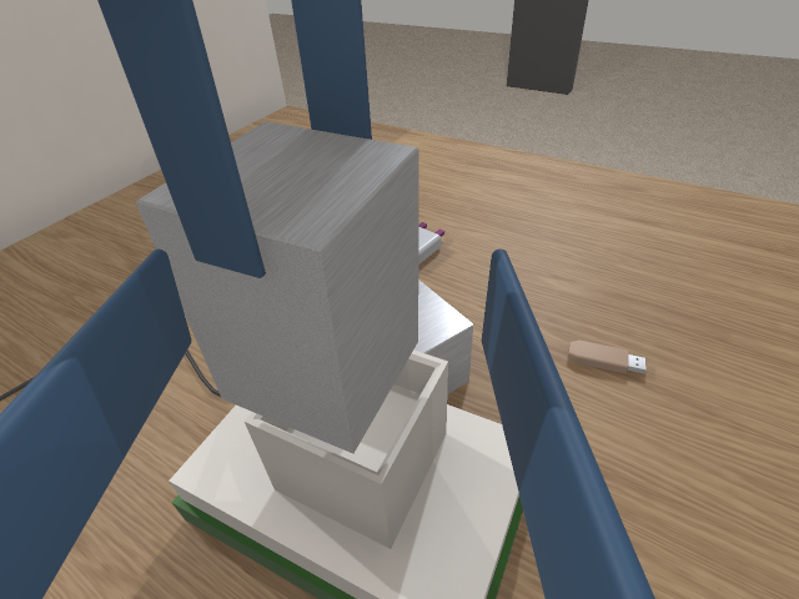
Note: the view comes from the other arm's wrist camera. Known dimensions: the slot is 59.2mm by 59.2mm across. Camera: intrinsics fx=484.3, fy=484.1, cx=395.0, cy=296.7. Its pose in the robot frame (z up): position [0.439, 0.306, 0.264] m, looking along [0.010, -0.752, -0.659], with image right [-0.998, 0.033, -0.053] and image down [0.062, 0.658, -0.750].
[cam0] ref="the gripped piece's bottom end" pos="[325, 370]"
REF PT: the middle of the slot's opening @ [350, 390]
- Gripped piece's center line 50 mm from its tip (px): [306, 274]
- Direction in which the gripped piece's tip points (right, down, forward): [0.03, 0.75, 0.66]
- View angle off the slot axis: 39 degrees
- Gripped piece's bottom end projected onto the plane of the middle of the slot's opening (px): [334, 410]
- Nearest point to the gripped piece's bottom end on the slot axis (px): [343, 349]

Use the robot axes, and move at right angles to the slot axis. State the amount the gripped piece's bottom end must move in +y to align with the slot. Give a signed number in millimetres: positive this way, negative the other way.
-11

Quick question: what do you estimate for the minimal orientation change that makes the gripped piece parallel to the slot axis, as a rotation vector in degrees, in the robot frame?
[0, 1, 0]

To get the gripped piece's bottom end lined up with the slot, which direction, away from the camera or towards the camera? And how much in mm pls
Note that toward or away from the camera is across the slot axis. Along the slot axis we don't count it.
Away, 9 mm

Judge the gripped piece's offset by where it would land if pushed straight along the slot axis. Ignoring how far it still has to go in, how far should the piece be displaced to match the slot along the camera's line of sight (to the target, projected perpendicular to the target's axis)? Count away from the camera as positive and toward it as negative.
+9 mm

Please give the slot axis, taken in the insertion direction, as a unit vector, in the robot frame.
[0.00, 0.00, -1.00]

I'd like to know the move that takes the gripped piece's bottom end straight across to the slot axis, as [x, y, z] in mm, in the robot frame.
[-6.8, -10.6, 0.0]

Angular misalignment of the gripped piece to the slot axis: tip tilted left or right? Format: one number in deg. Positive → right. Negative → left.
-1

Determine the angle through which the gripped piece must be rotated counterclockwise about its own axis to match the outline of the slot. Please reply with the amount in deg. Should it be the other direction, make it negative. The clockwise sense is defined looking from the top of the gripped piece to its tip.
-2

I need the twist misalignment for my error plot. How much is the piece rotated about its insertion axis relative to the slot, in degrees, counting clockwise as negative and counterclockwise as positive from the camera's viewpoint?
2°
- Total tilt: 1 degree
